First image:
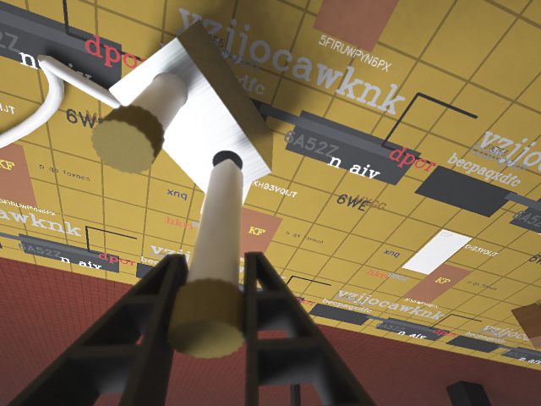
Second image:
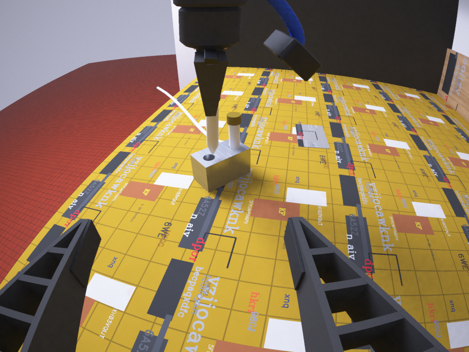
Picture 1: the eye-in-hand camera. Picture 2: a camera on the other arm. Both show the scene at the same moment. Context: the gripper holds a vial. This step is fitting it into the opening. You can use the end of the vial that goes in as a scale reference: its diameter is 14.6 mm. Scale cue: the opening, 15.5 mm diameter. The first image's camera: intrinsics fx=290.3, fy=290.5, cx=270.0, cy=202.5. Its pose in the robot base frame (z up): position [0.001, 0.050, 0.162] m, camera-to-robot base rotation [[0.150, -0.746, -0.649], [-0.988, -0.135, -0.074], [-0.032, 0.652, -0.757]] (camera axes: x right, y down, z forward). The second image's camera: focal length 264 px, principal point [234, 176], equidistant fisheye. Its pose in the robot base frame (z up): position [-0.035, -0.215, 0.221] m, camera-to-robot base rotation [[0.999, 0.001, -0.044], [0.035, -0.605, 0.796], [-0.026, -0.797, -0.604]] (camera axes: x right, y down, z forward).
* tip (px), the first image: [228, 162]
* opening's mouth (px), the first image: [227, 163]
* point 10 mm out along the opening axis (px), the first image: [224, 175]
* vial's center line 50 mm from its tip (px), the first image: [219, 237]
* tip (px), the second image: [212, 153]
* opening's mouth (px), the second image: [209, 157]
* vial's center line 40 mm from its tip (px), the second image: [212, 125]
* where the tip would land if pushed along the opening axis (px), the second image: [213, 157]
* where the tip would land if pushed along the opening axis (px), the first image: [230, 154]

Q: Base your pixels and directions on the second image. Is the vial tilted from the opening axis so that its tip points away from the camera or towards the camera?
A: away

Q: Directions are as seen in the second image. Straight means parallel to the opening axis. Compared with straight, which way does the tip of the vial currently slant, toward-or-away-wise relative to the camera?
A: Away from the camera

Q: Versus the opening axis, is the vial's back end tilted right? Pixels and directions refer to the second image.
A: yes

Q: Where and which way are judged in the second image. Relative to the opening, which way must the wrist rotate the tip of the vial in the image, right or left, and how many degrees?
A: Right, 2.9 degrees

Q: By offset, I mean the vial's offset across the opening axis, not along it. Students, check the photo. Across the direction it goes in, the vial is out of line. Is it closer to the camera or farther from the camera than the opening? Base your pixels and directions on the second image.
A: Closer

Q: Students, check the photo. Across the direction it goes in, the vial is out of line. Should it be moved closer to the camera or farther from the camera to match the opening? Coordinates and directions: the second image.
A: Farther
